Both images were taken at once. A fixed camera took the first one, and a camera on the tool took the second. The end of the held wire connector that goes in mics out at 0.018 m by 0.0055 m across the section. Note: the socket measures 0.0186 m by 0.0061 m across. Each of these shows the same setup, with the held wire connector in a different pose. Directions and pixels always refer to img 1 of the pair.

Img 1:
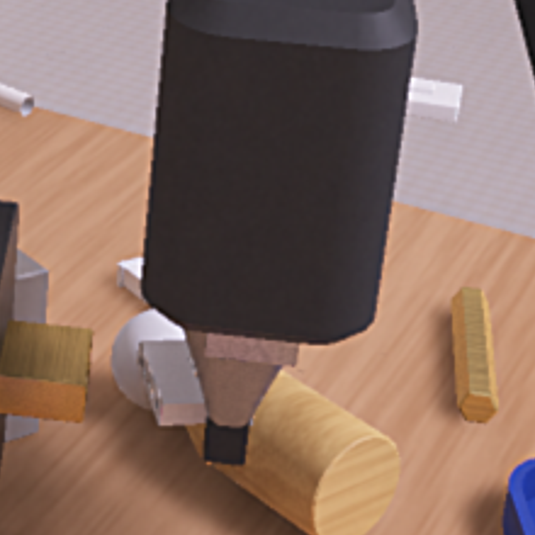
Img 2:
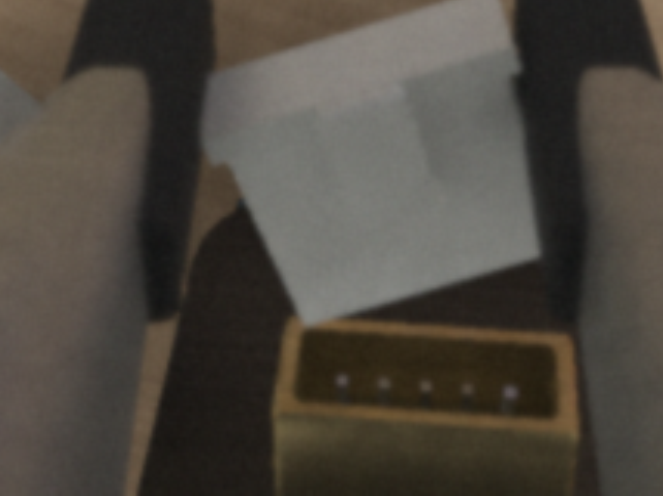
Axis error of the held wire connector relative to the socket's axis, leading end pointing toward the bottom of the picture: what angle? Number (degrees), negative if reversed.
9
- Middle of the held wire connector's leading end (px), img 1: (148, 382)
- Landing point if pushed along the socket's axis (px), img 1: (88, 375)

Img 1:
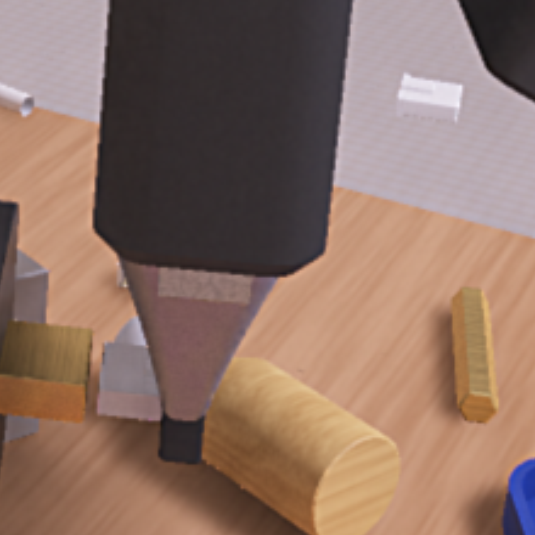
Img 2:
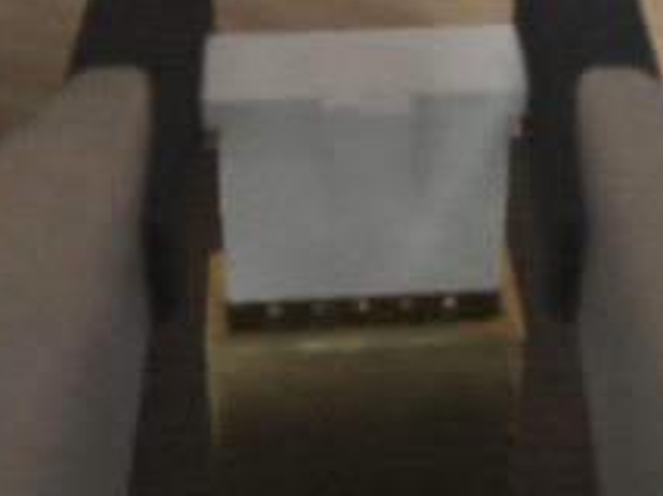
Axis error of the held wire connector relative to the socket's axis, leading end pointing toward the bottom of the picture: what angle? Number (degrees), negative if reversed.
0
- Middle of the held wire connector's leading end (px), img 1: (100, 377)
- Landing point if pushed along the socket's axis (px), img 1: (88, 375)
